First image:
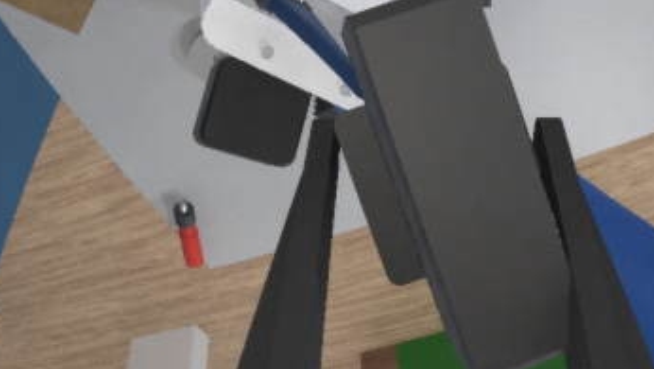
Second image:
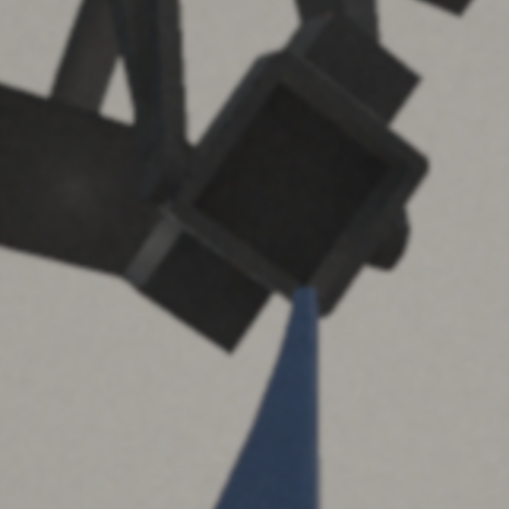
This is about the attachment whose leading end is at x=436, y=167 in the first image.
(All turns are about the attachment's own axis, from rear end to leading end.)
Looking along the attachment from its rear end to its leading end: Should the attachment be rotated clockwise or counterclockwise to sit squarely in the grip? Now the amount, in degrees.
18.9° clockwise

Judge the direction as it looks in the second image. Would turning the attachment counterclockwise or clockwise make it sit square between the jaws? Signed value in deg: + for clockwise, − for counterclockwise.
-18.9

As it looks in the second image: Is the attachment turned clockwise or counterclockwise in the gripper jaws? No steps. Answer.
Clockwise
